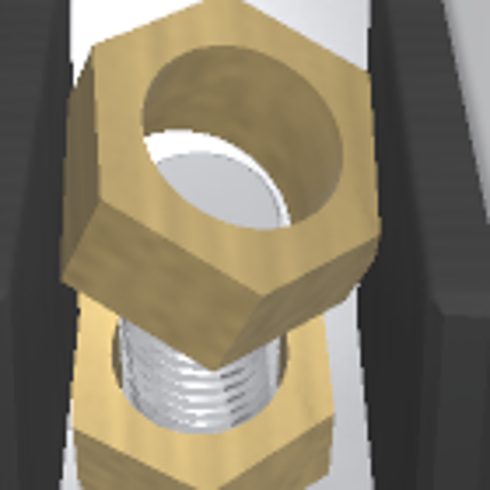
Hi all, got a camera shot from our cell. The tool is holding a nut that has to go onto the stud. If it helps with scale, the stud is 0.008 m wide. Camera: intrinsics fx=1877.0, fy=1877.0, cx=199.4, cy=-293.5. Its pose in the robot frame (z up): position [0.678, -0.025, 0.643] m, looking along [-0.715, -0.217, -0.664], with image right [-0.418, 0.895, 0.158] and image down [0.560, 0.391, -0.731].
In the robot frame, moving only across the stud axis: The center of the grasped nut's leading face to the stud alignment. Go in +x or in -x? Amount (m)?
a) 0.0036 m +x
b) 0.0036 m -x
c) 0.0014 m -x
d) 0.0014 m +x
c
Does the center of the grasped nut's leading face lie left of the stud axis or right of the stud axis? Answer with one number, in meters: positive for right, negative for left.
-0.0001
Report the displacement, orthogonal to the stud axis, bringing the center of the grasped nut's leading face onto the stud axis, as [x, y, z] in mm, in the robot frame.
[-1.4, -0.6, 0.0]
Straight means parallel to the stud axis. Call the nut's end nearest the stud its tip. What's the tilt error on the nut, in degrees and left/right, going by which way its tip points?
17° left
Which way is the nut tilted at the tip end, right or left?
Left
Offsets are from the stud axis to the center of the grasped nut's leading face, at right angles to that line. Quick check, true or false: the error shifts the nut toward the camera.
True
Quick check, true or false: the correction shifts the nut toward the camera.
False
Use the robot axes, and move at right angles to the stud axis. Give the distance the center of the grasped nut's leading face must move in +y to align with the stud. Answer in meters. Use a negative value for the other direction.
-0.0006
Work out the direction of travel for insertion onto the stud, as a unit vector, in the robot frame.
[-0.08, 0.14, -0.99]
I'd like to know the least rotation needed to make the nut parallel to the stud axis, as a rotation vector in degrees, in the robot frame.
[16, 7, 0]
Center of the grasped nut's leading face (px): (196, 217)
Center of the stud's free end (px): (198, 220)
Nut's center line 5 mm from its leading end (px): (230, 156)
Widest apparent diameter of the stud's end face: 167 px
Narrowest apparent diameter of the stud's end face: 146 px
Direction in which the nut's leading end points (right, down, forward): [-0.29, 0.70, 0.65]
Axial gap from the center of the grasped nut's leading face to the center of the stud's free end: 0.0027 m
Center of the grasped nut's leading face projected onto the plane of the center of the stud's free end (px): (196, 249)
